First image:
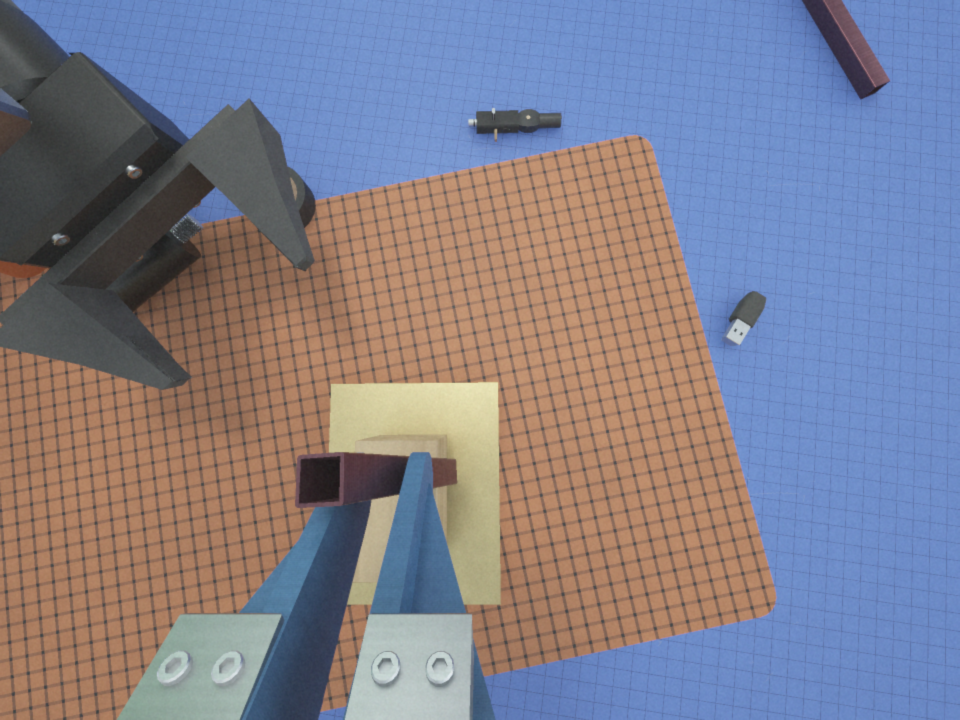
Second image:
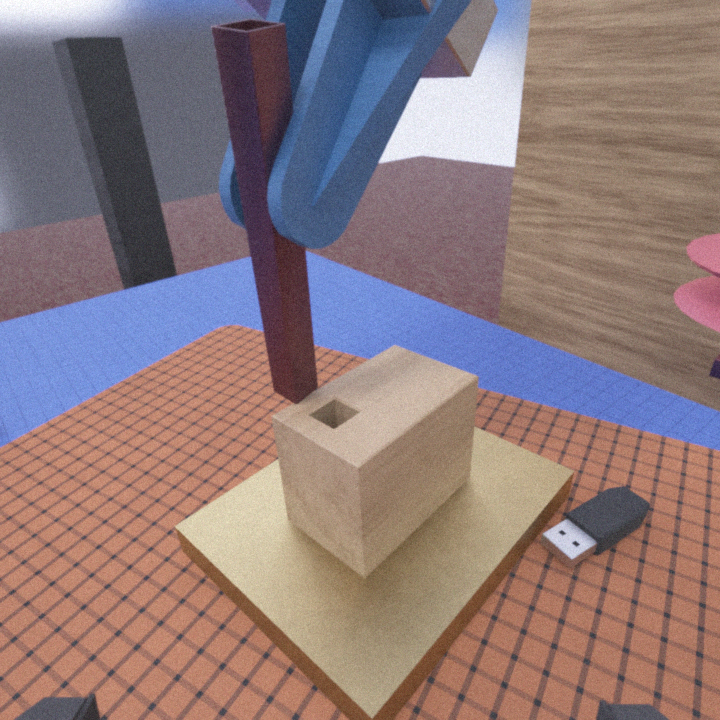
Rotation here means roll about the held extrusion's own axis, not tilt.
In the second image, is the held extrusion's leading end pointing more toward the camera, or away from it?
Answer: Away
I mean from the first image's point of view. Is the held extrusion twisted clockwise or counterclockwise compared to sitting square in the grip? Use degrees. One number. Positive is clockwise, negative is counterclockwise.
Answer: -3
